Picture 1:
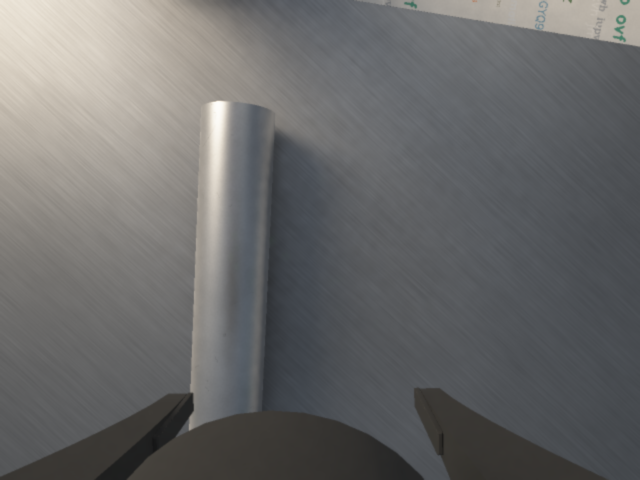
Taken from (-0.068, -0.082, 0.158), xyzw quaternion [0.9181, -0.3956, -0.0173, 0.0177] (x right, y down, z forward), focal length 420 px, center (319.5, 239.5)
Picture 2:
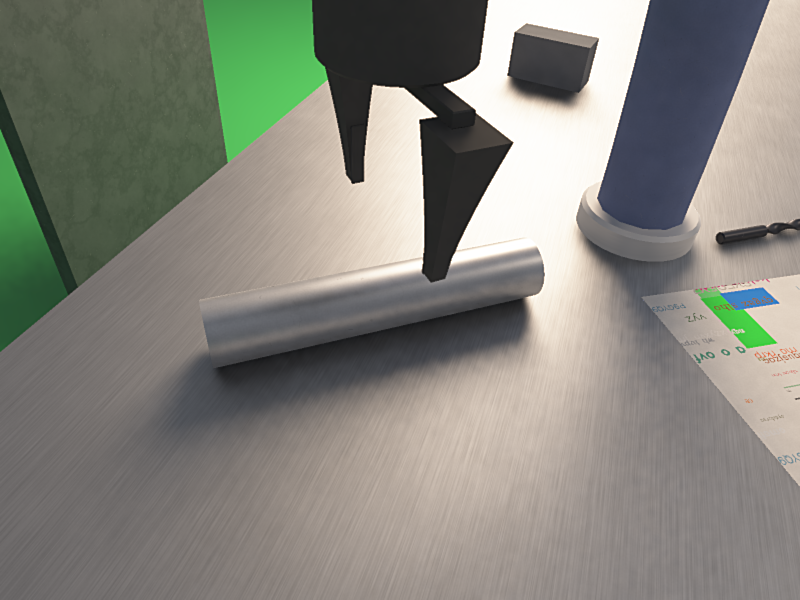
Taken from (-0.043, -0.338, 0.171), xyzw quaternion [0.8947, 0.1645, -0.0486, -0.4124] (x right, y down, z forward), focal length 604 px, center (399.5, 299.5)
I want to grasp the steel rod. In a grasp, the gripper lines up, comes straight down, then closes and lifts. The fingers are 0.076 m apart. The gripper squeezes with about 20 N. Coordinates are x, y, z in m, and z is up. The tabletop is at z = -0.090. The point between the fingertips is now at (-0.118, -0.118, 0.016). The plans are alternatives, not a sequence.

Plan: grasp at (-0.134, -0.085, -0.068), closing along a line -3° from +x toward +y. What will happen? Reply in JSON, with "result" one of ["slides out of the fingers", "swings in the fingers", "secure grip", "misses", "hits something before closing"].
{"result": "hits something before closing"}

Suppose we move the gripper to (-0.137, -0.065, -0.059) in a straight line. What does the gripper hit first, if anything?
Nothing

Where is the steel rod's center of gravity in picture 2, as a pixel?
(380, 297)
